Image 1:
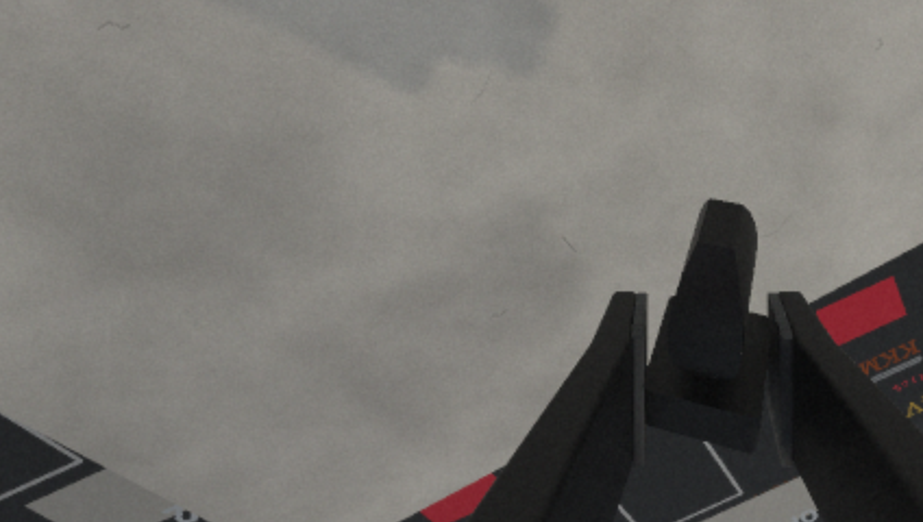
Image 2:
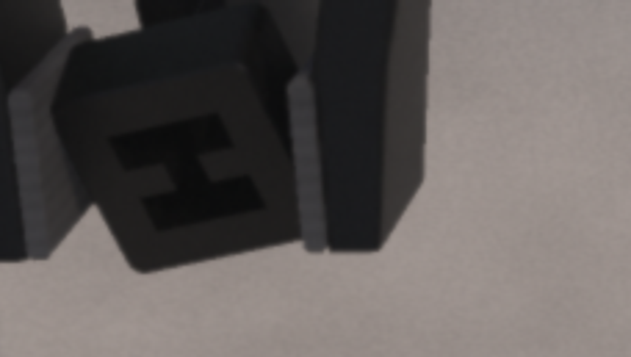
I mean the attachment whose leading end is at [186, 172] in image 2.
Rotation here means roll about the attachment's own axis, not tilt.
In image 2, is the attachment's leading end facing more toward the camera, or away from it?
toward
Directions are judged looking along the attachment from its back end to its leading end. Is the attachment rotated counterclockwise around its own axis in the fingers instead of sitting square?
no
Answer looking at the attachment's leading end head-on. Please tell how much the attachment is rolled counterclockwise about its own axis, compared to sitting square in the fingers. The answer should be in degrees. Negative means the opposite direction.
14
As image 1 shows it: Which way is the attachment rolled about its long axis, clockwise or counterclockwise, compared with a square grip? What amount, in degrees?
clockwise, 14°
